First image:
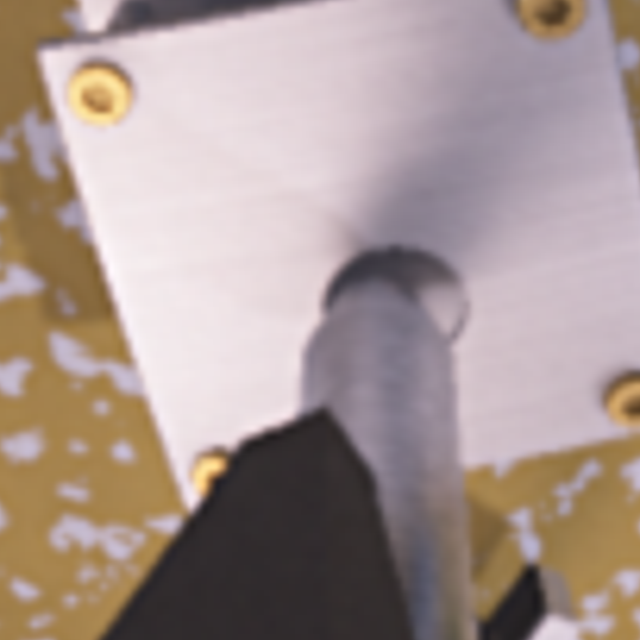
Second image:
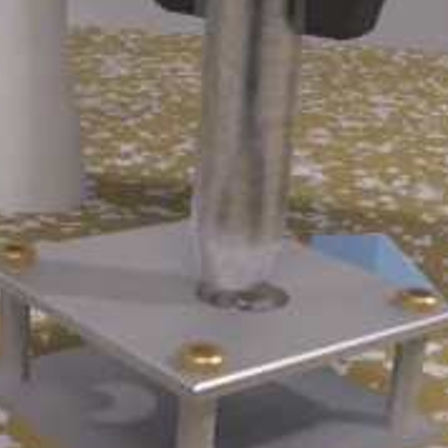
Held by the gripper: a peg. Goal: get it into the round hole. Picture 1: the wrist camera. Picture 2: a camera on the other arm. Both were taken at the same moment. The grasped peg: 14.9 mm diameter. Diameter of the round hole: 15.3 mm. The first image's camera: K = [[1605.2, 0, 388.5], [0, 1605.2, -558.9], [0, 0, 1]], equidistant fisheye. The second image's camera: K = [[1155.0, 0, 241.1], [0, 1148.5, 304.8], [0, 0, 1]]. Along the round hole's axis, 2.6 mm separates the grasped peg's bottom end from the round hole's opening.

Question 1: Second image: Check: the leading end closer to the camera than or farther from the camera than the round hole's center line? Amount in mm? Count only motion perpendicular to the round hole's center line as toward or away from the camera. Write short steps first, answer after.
The second image: leading end at (233, 279), round hole at (242, 294)
The first image: leading end at (377, 319), round hole at (395, 307)
Let g be the gap along the axis, d the offset away from the second image's camera, and s the offset to the right in the second image
s ≈ -1.6 mm
In the second image it looks 2.2 mm out along the axis: 0.94 g + 0.35 d = 2.2
In the first image it looks 1.2 mm out along the axis: 0.51 g - 0.73 d + 0.44 s = 1.2
Solving: g = 2.6 mm, d = -0.8 mm
=> closer, 0.8 mm
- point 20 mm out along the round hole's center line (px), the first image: (396, 412)
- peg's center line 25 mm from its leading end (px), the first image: (377, 457)
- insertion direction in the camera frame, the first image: [0.00, 0.00, 1.00]
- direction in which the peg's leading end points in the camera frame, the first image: [0.00, 0.00, 1.00]
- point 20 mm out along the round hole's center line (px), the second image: (253, 173)
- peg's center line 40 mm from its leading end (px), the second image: (255, 24)
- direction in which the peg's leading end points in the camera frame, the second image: [-0.08, 0.93, 0.36]
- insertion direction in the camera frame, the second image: [-0.08, 0.93, 0.36]
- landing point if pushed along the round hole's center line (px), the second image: (231, 295)
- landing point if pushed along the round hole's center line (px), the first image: (377, 306)
